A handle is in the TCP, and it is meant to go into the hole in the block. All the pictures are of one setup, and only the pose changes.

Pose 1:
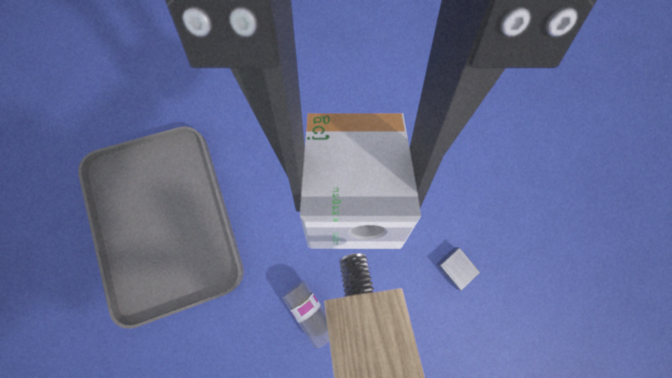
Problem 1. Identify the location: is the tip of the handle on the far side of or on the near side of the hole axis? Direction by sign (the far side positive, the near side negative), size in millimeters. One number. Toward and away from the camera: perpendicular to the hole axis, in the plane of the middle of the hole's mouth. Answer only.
+4.9
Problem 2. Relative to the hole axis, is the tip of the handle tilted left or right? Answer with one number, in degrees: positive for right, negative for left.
-9
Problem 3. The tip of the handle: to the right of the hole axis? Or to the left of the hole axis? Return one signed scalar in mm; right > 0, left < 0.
-5.4
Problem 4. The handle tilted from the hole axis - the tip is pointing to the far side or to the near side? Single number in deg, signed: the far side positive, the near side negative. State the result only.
+2
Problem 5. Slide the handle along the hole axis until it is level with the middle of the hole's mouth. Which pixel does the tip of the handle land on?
[352, 238]
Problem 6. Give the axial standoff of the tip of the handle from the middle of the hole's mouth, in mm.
7.1 mm

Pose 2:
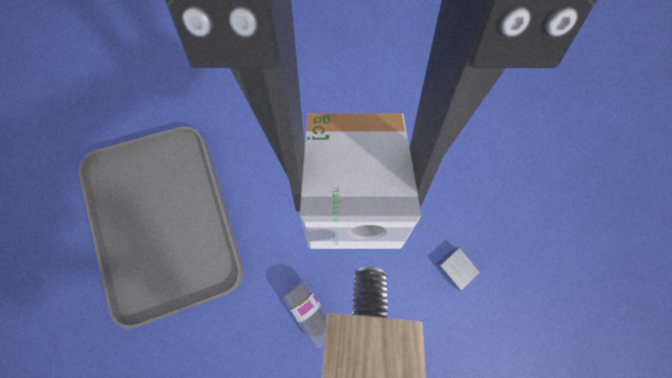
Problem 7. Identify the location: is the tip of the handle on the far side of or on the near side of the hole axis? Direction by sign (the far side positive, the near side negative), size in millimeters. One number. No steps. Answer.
-4.8
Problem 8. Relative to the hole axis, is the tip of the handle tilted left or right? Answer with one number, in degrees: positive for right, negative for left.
+4
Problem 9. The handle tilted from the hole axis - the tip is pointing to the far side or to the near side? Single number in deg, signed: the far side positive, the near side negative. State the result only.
+5
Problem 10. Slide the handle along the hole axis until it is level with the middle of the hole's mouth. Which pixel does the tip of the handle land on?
[367, 227]
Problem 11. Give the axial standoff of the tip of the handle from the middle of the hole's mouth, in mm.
14.3 mm

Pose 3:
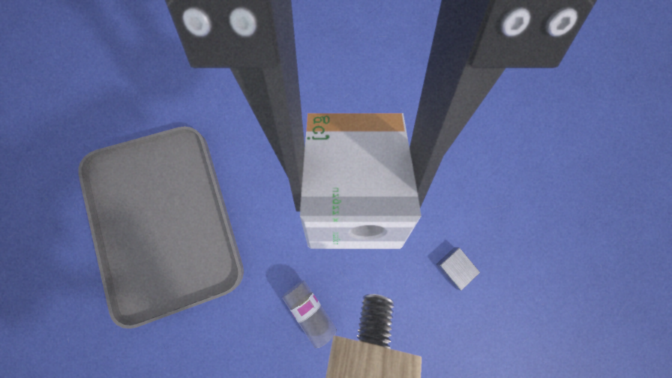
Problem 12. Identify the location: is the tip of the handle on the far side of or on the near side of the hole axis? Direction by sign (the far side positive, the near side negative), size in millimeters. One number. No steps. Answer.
+4.6
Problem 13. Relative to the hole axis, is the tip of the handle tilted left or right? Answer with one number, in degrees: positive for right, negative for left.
+11
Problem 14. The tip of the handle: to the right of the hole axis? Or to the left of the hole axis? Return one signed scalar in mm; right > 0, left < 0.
+2.0
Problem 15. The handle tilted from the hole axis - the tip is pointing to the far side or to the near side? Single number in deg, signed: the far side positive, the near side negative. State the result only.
+7
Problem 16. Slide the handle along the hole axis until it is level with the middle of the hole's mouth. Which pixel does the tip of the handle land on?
[373, 237]
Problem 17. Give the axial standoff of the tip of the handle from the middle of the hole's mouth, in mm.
20.3 mm

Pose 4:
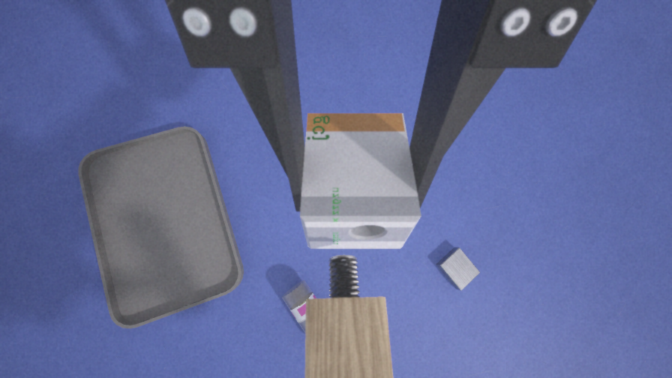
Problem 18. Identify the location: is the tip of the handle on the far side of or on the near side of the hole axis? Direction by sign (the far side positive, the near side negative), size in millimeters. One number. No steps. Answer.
+4.6
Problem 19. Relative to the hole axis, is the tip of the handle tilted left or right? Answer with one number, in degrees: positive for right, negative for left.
-2
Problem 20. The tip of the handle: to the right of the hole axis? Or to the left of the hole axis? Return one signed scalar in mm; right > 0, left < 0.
-8.6
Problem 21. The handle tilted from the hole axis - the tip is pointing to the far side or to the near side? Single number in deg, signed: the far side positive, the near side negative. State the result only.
0
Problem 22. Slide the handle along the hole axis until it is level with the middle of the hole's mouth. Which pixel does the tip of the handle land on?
[342, 238]
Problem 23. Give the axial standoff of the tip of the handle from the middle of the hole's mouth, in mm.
7.4 mm

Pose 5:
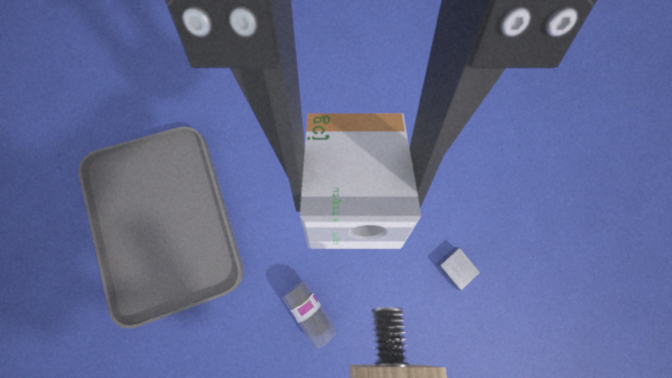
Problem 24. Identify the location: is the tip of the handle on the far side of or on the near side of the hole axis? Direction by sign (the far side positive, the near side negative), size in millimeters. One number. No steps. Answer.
+3.0
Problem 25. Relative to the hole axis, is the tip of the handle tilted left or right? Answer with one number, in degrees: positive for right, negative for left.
0
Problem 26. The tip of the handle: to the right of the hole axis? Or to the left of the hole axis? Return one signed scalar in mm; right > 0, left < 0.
+4.2
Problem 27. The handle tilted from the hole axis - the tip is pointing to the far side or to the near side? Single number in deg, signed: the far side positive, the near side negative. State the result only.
0
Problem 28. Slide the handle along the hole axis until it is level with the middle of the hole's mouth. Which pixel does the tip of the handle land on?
[380, 235]
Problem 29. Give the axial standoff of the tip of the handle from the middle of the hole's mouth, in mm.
23.4 mm

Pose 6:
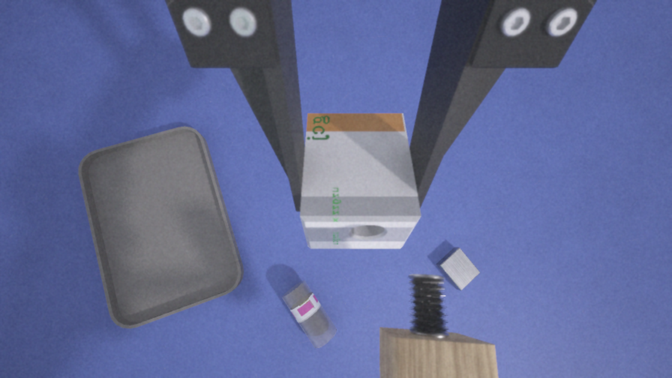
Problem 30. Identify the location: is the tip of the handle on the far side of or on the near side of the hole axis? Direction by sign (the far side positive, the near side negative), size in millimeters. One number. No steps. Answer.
-7.3
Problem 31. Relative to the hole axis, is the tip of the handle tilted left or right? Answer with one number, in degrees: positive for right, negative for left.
+6
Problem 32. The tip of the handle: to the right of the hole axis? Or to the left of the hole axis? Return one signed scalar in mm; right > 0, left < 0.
+15.8
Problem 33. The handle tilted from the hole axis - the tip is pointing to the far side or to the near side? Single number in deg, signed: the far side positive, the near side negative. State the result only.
-9
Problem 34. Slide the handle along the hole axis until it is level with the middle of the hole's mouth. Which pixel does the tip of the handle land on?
[416, 219]
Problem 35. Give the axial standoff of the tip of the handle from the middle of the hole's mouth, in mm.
16.7 mm

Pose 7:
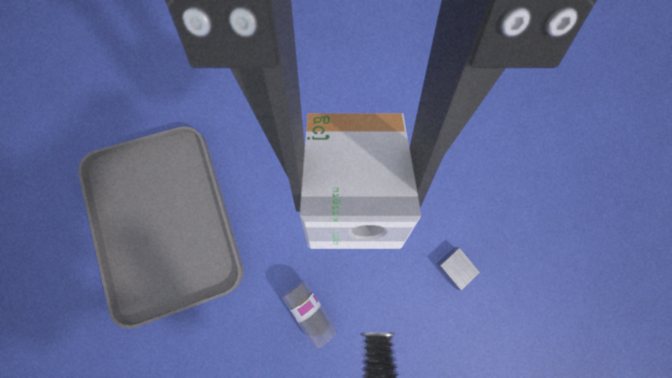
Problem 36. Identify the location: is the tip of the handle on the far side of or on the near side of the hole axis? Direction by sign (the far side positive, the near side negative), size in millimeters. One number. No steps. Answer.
-1.9
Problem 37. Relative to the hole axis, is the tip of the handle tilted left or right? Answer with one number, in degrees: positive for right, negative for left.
0
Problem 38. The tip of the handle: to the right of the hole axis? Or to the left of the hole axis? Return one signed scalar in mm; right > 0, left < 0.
+1.0
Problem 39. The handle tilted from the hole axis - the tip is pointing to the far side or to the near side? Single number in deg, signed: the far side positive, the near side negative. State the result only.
-2
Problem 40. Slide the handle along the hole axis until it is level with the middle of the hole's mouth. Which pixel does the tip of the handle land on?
[370, 230]
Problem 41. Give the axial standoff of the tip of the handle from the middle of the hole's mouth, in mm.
29.9 mm

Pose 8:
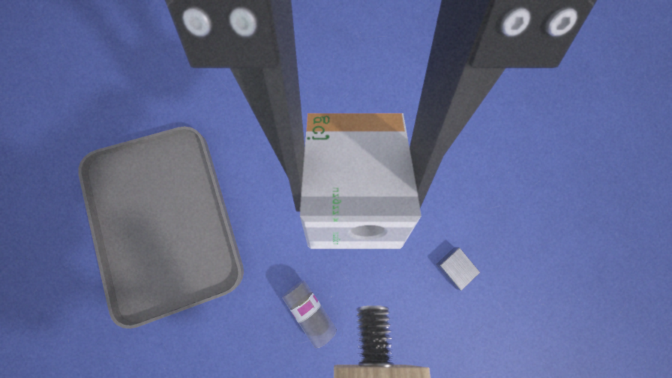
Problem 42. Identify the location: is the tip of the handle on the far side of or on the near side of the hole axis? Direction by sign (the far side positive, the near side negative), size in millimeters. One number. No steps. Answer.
0.0
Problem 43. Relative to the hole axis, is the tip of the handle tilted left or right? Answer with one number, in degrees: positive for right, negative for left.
0
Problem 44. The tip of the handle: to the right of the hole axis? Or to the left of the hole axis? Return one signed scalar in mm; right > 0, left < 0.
0.0
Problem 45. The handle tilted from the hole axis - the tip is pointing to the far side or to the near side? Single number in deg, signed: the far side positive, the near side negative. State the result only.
0
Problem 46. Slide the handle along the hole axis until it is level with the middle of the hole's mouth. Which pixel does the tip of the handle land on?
[367, 232]
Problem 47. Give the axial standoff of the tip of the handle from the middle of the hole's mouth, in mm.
23.4 mm
